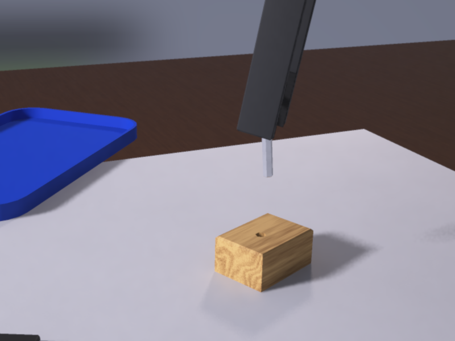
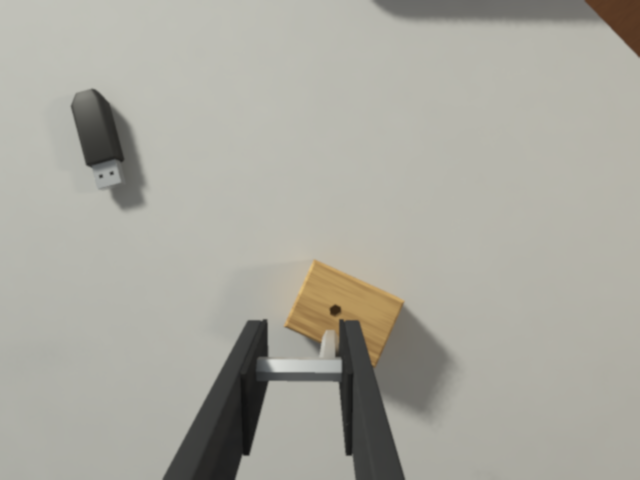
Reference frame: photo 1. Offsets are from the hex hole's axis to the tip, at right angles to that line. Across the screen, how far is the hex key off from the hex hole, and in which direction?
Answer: 2.4 mm to the right
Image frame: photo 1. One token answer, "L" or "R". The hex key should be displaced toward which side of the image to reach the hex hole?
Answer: L
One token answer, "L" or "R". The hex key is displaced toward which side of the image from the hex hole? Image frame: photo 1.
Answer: R
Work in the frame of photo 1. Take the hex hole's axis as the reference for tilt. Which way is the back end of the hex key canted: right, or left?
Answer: It's canted left.
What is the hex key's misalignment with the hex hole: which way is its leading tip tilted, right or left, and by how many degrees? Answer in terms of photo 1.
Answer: Right, 4 degrees
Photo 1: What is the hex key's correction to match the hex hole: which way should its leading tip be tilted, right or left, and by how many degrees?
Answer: Left, 4 degrees
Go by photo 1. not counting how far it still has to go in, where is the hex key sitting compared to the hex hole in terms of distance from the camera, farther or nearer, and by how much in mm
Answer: nearer, 3.9 mm
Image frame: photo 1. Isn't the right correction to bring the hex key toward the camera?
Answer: No
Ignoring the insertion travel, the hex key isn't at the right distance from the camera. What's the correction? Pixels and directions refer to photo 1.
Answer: Move it farther from the camera.
